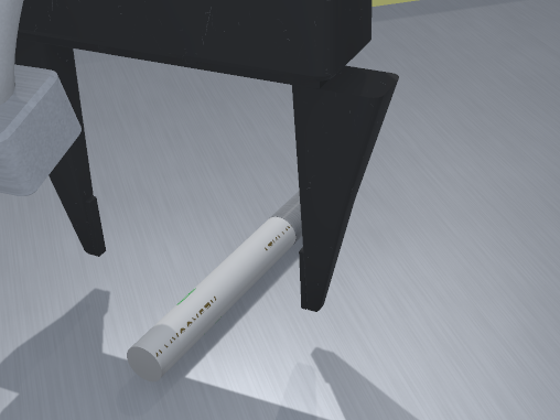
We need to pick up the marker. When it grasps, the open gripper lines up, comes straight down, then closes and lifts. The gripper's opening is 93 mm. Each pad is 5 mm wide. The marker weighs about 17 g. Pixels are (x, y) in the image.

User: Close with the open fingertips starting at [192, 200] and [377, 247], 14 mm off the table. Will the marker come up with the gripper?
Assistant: No
